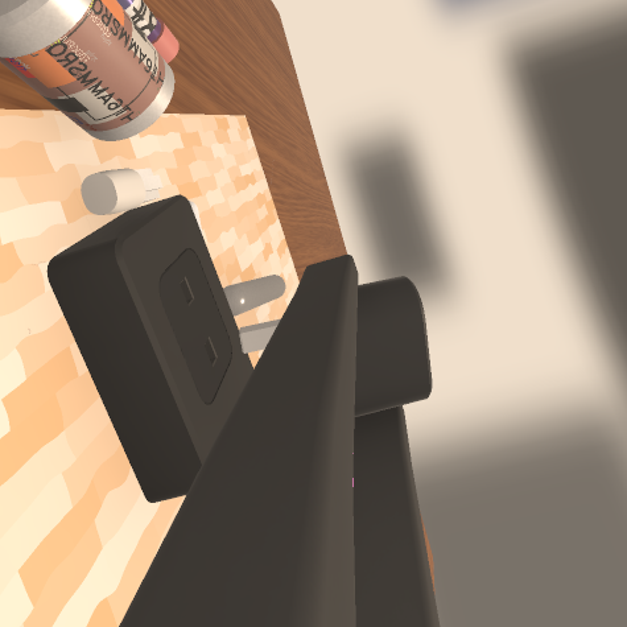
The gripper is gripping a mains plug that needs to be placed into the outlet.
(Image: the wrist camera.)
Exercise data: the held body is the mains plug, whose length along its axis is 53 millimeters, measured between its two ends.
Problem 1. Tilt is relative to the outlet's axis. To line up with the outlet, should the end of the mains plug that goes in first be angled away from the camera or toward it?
away

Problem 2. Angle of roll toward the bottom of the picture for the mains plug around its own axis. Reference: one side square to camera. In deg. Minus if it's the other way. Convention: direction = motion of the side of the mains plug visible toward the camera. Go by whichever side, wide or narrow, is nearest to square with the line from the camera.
28.9

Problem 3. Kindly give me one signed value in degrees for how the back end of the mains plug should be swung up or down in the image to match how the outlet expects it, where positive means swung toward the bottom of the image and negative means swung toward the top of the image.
-2.9°

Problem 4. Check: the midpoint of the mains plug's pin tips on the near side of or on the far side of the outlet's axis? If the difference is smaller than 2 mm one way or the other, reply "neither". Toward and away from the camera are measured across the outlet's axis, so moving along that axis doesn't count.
Near side

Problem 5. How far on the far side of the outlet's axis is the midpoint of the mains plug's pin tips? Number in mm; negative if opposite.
-10.1
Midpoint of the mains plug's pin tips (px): (246, 375)
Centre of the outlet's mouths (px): (199, 321)
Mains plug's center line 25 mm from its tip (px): (329, 356)
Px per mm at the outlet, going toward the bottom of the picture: 3.2
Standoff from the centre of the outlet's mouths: 15.7 mm
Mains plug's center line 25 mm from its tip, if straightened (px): (327, 353)
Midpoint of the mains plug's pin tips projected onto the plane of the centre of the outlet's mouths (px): (197, 388)
